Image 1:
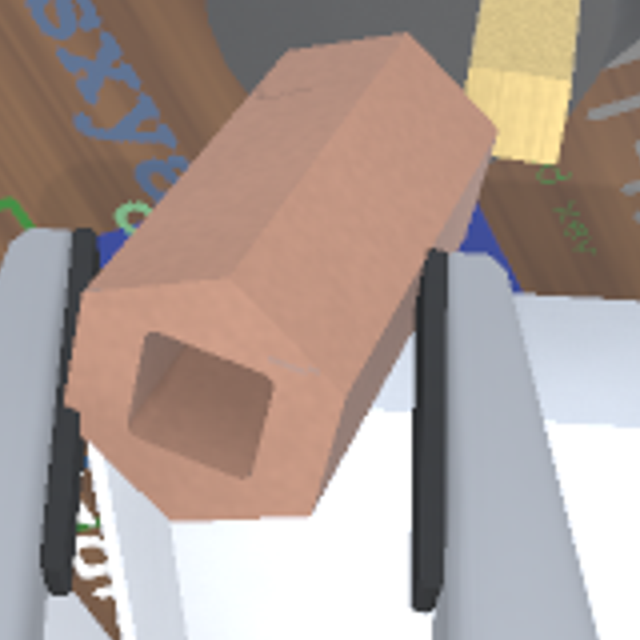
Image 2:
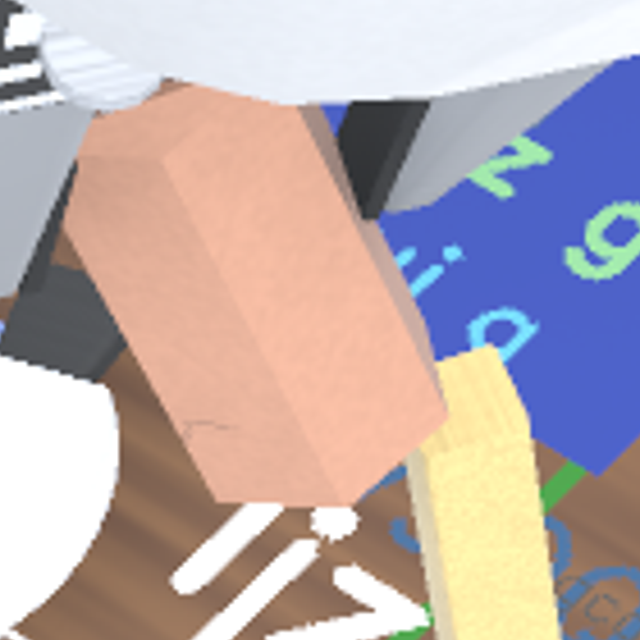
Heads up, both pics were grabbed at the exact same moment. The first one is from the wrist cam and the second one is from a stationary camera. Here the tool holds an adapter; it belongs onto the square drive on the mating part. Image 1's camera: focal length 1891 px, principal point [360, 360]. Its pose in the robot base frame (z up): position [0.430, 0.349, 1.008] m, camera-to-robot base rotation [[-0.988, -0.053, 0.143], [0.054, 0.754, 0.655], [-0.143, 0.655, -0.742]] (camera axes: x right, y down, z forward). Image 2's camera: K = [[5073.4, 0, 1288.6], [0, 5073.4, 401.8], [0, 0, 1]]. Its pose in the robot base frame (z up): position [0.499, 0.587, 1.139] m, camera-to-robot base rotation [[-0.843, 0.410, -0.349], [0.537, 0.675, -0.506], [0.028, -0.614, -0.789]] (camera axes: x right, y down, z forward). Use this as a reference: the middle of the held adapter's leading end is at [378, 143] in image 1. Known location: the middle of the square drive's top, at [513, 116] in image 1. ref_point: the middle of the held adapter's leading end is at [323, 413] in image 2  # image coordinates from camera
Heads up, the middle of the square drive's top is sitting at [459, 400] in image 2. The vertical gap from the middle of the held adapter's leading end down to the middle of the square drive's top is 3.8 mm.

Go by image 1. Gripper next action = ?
Tilt the adapter's tail end 11° right and 6° away from the camera, pivoting on its leading end. Turn it 7° counterclockwise, as seen from its tail end. Shift the adapter 7.8 mm right and 1.2 mm toward the camera. Then slide it straight on.

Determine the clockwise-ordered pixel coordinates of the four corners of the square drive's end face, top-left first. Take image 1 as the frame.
[468, 65], [572, 81], [556, 165], [456, 150]

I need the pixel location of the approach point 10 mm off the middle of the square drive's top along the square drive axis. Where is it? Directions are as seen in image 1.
[499, 213]

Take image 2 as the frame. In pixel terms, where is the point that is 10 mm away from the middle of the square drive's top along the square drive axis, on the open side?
[441, 289]

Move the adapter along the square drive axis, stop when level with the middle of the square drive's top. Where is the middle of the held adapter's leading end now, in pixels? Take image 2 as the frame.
[331, 454]

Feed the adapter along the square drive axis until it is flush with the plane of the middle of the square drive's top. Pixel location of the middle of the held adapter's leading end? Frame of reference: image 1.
[386, 108]
